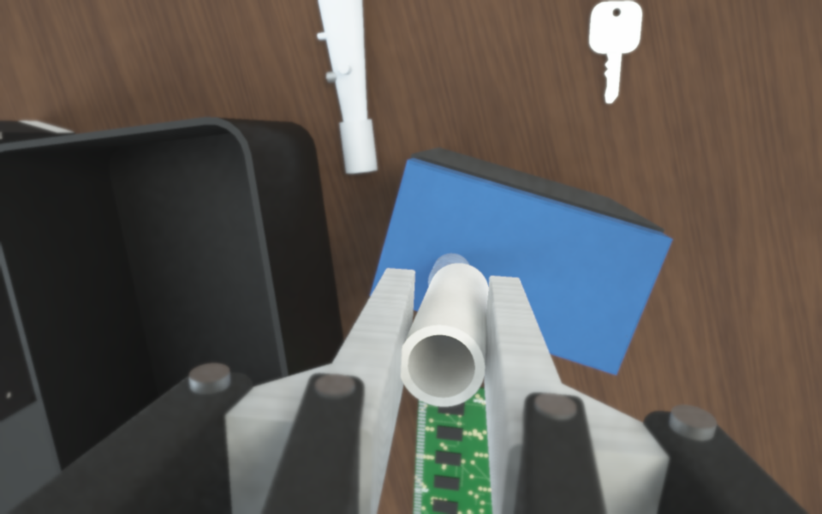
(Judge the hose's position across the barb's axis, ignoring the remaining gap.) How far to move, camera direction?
1.6 mm away from the camera.
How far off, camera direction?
1.6 mm too close to the camera.
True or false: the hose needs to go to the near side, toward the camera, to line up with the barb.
False
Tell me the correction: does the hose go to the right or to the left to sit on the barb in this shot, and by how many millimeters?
To the left, 3.3 millimeters
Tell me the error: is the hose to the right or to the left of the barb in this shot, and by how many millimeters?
To the right, 3.3 millimeters
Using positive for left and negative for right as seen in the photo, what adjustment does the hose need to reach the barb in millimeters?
+3.3 mm
